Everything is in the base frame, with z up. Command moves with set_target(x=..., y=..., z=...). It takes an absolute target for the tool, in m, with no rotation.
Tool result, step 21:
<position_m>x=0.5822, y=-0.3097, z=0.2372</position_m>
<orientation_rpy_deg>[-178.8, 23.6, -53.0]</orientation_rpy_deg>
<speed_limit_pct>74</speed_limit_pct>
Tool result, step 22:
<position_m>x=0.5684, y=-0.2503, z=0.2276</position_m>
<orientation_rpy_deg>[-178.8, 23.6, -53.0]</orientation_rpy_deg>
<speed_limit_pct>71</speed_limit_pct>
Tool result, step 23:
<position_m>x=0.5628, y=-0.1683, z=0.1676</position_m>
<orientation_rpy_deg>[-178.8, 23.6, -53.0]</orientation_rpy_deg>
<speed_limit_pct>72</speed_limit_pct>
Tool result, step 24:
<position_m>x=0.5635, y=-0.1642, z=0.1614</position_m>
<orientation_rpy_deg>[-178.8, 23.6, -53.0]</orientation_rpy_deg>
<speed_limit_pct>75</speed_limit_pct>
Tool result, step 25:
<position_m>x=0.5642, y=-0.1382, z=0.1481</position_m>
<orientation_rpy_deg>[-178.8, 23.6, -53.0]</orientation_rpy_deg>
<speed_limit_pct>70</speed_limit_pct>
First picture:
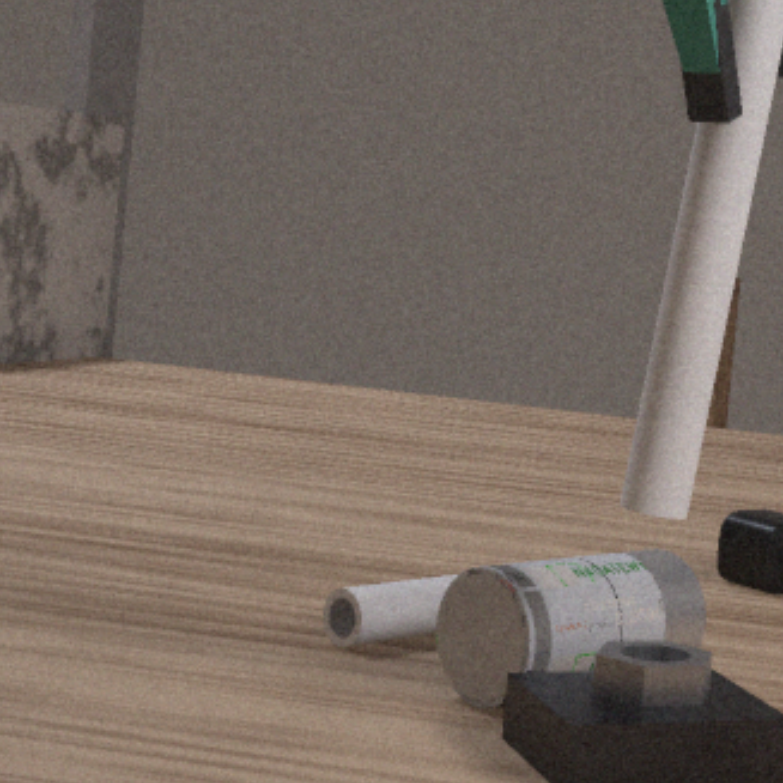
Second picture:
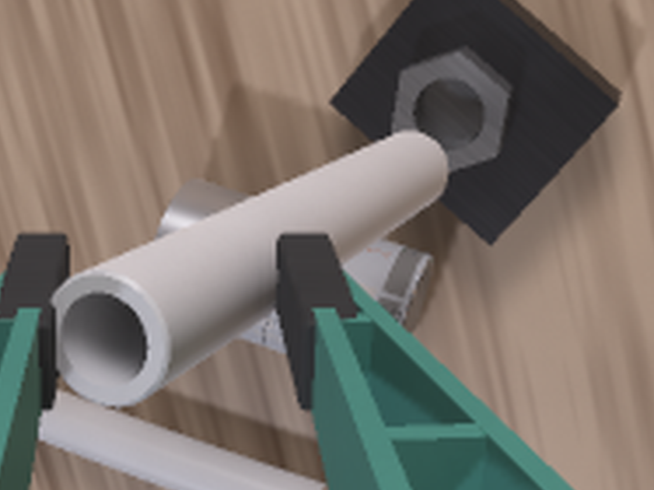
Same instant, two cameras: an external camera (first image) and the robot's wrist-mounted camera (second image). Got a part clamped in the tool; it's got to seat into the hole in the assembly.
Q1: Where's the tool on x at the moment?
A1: 0.5642

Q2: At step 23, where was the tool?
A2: x=0.5628, y=-0.1683, z=0.1676

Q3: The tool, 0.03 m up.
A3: set_target(x=0.5642, y=-0.1382, z=0.1781)
